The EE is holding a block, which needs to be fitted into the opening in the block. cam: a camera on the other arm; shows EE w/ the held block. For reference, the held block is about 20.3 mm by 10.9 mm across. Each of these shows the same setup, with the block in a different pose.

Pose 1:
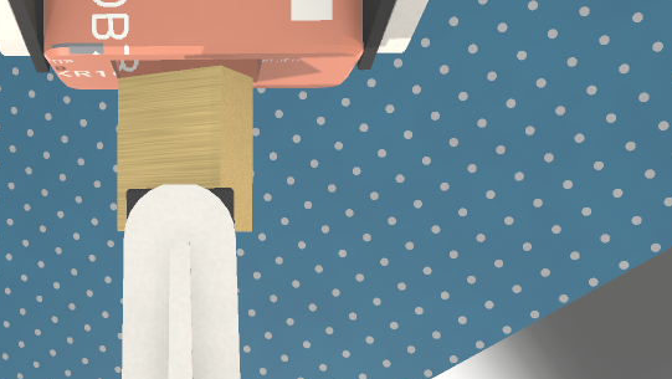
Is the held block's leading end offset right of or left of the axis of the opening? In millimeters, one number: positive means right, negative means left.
-0.4

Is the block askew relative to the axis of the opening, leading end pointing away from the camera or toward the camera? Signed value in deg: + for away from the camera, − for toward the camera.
-3

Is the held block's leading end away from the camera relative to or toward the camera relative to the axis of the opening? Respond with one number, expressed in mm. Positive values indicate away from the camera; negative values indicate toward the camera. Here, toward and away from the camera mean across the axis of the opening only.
+1.2

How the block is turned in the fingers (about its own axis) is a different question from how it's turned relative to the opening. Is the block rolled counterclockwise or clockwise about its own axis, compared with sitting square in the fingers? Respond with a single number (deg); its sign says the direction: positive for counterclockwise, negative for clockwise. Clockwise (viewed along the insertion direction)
+31

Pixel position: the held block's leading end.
[185, 77]

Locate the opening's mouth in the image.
[187, 71]

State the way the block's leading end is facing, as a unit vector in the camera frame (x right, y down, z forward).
[0.00, -1.00, -0.02]

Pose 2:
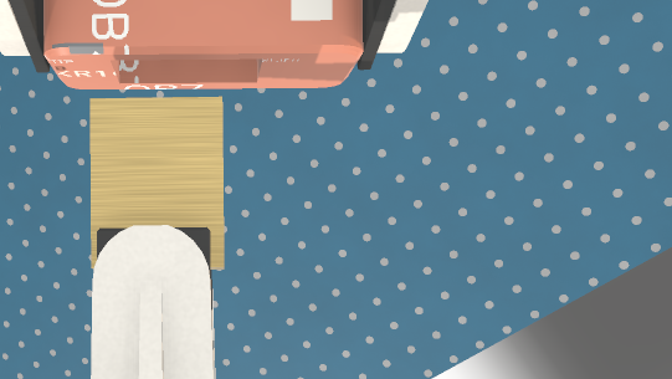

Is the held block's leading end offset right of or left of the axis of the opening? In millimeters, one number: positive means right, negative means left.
-4.7

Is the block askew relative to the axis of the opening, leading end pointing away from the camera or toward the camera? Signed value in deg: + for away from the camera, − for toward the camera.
0

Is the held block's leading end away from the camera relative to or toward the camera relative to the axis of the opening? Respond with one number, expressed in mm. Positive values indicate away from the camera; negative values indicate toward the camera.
-7.8

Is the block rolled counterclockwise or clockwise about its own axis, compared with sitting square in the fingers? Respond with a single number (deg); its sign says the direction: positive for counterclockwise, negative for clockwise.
0

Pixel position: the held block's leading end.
[158, 105]

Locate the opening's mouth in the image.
[187, 71]

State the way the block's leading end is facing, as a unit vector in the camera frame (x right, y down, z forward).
[-0.01, -1.00, 0.02]

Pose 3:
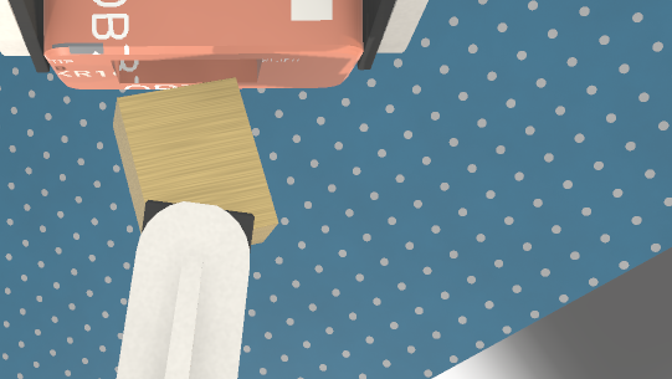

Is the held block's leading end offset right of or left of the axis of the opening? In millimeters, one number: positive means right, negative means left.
-2.5

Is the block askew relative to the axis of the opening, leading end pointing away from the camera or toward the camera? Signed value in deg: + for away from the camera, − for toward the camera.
+11

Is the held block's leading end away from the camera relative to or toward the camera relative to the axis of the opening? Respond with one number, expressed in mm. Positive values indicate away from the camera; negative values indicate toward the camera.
+1.3

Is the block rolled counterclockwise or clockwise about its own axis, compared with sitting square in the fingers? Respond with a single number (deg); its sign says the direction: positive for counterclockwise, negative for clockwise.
-13

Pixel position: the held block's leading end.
[172, 101]

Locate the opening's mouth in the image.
[187, 71]

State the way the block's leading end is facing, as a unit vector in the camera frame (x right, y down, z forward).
[-0.26, -0.95, 0.19]

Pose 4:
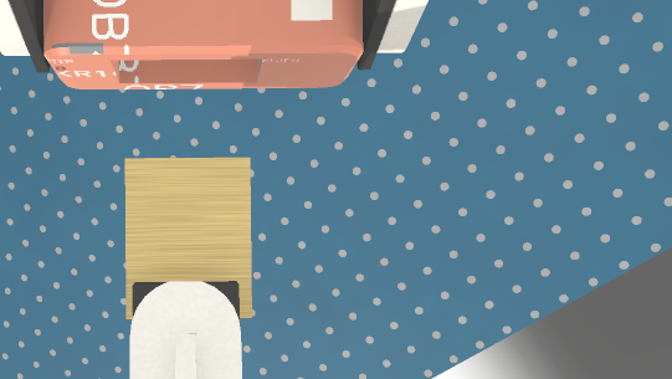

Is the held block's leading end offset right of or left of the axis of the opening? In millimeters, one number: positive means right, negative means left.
0.0

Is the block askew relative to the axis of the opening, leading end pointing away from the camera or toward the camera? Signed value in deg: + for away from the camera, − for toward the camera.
0

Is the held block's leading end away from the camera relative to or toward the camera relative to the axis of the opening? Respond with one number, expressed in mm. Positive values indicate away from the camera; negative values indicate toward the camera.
0.0

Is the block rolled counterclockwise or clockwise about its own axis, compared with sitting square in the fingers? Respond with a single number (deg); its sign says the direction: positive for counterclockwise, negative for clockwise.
0

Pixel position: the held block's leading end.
[188, 162]

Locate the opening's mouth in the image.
[187, 71]

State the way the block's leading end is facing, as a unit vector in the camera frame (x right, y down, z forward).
[-0.01, -1.00, 0.02]

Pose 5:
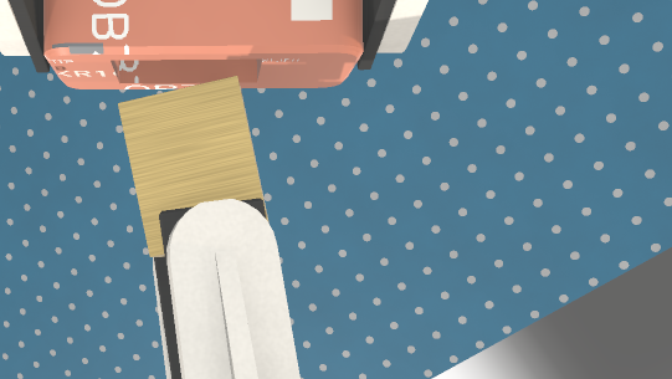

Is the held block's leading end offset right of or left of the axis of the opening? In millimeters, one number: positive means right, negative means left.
-1.1

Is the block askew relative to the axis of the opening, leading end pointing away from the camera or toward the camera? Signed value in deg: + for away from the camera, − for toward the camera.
-1

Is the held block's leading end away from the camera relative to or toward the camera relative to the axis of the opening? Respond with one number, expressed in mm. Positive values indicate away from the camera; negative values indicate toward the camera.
+2.1

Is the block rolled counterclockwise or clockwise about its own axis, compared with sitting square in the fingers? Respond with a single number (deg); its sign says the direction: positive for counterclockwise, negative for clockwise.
+15

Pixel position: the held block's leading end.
[181, 95]

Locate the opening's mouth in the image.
[187, 71]

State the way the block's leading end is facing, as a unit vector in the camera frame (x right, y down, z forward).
[-0.21, -0.98, 0.00]

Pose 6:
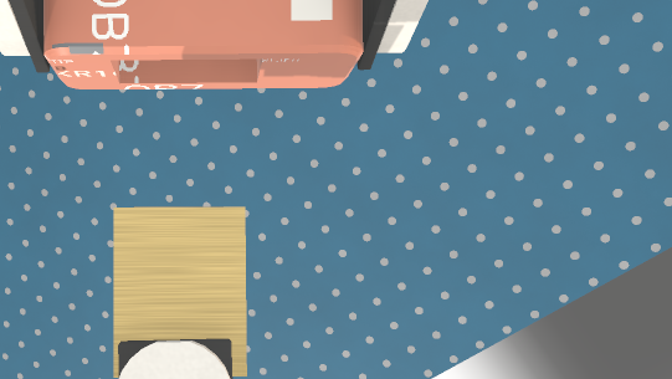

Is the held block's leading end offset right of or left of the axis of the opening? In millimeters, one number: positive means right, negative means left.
-1.4

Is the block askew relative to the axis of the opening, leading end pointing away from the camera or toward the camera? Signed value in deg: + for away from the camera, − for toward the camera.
+2

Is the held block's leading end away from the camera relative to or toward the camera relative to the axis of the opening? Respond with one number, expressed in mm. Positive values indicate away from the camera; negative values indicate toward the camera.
-6.6

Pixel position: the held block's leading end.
[180, 211]

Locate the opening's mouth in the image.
[187, 71]

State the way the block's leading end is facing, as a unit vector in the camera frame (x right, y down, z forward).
[-0.01, -1.00, 0.06]

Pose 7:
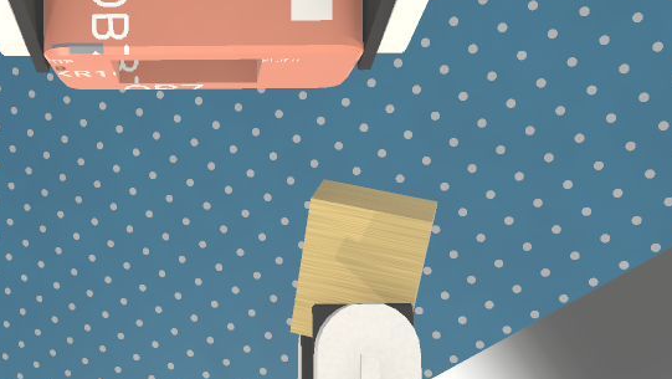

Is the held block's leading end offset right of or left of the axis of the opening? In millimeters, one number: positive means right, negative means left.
+31.6

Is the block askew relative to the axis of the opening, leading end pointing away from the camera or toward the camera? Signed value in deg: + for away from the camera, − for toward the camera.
-27

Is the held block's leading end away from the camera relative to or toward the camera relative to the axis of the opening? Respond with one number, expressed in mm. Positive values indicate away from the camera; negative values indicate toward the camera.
+5.2

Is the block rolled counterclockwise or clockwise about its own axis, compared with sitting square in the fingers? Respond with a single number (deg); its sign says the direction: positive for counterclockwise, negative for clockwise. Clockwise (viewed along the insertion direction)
+16

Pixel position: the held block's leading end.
[375, 199]

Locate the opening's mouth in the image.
[187, 71]

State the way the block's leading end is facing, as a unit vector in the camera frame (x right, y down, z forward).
[0.10, -0.89, -0.44]

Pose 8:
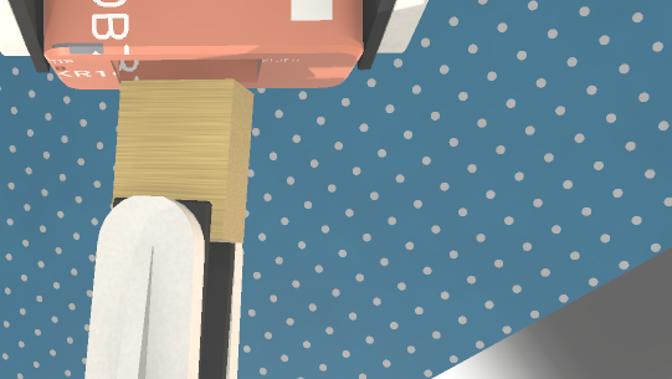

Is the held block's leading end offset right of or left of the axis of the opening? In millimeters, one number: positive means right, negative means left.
+0.1

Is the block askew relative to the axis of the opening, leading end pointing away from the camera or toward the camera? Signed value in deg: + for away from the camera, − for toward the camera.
-1

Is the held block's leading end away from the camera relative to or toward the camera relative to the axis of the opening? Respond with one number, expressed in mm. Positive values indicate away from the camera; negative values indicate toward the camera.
+2.9

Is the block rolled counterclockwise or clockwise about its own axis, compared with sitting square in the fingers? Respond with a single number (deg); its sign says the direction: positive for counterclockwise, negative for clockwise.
0

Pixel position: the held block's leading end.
[188, 87]

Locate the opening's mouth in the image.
[187, 71]

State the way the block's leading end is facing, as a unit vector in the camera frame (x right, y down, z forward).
[0.07, -1.00, 0.00]
